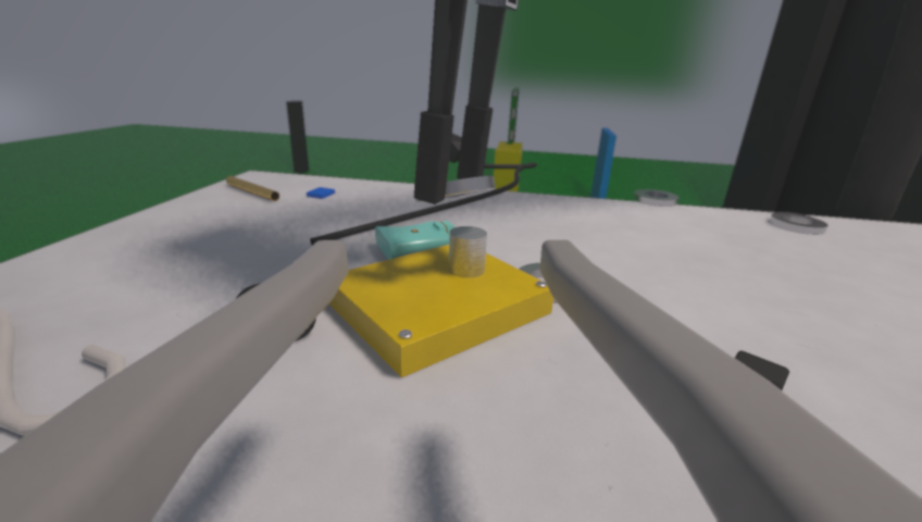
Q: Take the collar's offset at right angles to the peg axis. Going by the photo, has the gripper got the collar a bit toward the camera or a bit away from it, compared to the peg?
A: A bit away from the camera, 2.9 mm.
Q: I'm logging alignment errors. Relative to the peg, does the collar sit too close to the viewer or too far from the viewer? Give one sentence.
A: It sits too far from the viewer.
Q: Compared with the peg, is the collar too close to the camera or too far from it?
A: Too far
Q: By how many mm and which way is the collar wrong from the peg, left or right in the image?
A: 7.7 mm left
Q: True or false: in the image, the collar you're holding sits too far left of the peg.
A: True
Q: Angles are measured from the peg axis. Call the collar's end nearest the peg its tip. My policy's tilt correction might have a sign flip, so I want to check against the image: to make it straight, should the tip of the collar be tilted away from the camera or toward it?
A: The tip should be tilted away from the camera.
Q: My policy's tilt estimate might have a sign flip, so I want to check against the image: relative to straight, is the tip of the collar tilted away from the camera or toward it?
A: The tip is tilted toward the camera.
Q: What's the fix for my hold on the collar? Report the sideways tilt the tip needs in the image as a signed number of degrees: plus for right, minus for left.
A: -12.3°
